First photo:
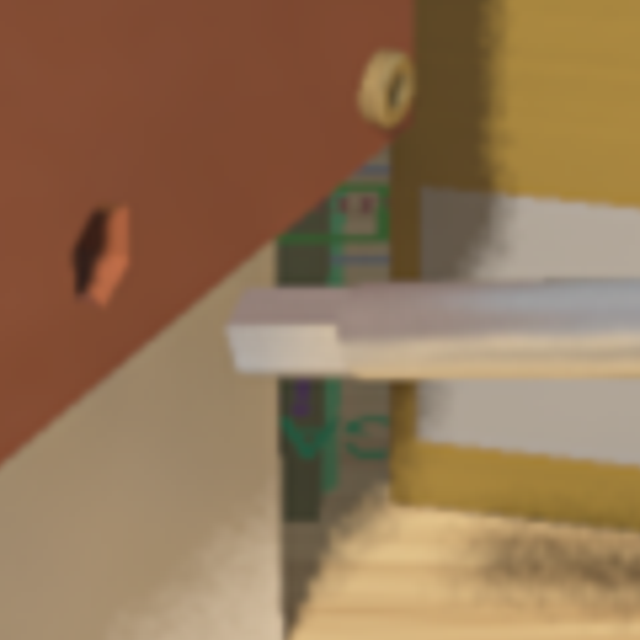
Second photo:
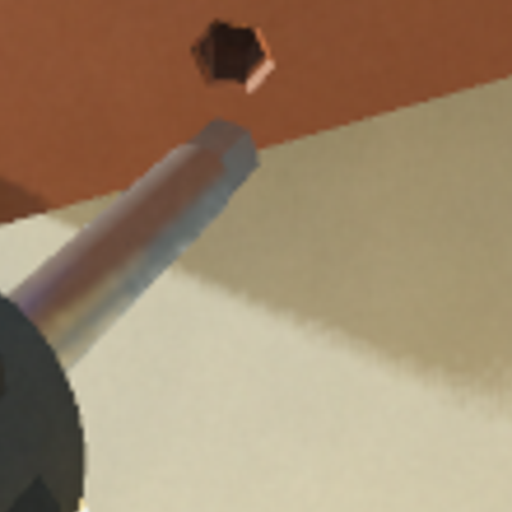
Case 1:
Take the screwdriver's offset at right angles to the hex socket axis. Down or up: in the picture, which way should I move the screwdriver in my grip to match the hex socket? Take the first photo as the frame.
up

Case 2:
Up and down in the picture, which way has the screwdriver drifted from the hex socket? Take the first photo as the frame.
Down

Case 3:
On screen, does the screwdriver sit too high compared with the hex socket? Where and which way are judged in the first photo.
No

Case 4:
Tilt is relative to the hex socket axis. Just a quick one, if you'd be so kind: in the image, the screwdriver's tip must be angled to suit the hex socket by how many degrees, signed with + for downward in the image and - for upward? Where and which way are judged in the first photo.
-12°

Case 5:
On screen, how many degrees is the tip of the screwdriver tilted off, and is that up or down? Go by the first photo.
12°, down

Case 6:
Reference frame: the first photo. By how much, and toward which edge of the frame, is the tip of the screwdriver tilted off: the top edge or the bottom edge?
12° toward the bottom edge

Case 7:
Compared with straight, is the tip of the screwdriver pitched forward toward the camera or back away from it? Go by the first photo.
The tip is pitched back away from the camera.

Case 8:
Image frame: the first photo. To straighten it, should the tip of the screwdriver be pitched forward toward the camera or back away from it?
The tip should be pitched forward toward the camera.

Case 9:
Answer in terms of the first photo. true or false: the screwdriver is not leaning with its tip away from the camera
false
